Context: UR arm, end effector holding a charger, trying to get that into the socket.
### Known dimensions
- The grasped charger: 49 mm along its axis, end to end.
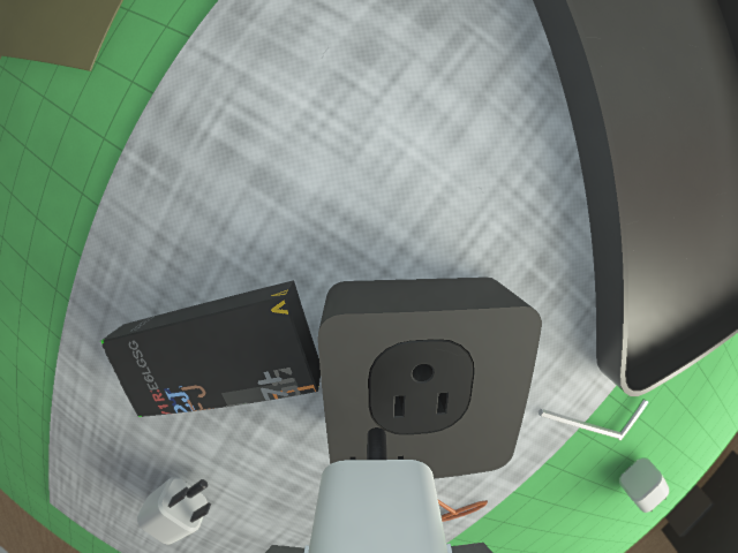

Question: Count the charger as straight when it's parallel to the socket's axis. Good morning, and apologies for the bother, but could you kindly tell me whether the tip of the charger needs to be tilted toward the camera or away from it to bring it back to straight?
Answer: Toward

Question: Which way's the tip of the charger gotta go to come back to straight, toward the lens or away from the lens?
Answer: Toward

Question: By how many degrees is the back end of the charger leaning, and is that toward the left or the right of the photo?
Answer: 3°, toward the left.

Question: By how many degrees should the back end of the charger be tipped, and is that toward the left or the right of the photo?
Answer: 3°, toward the right.

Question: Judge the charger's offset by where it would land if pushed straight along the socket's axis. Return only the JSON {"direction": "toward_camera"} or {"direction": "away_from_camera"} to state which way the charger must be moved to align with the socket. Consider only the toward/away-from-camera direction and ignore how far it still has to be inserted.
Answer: {"direction": "toward_camera"}

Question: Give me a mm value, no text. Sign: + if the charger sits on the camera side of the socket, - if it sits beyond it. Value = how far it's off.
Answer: -7.9

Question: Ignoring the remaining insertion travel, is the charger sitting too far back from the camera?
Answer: Yes.

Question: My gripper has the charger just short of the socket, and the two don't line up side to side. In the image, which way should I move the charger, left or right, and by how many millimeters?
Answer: Right, 15.1 mm

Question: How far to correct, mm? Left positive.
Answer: -15.1 mm
